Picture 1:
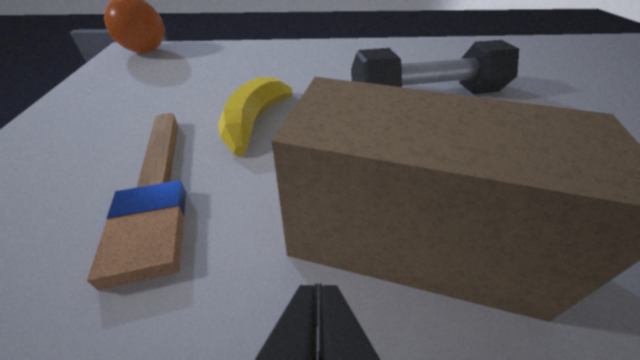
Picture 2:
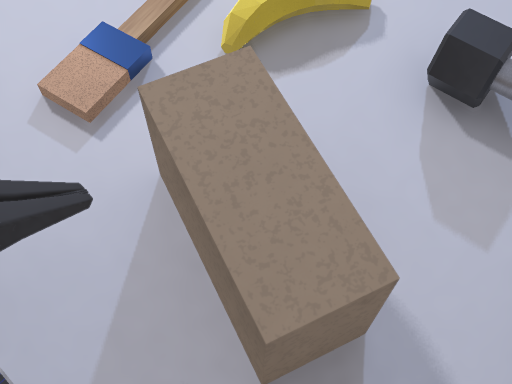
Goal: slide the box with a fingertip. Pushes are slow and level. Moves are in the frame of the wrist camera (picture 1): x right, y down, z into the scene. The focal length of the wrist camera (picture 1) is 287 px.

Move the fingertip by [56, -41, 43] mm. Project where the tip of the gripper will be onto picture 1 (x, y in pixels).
[429, 179]

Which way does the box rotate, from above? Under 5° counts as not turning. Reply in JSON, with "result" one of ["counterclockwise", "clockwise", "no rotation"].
{"result": "no rotation"}

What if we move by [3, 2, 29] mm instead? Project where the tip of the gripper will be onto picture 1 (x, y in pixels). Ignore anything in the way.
[324, 273]

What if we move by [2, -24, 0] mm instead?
[324, 225]

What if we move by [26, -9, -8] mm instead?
[396, 274]

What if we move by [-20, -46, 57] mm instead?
[282, 169]
